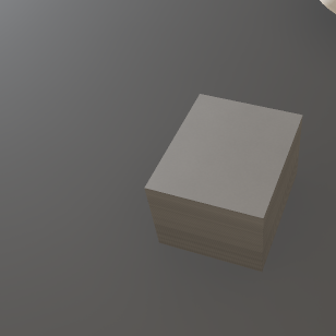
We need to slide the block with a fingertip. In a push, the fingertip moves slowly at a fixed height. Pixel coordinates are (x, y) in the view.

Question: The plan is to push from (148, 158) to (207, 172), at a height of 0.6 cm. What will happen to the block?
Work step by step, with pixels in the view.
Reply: In the view, it goes mostly right.
The center of mass is at (229, 179). Projected to the push's height, it's at (230, 198).
The push's line passes above the center of mass.
Pushing right, above the center of mass, turns it clockwise.
Answer: It slides, and turns clockwise by about 15° (seen from above).
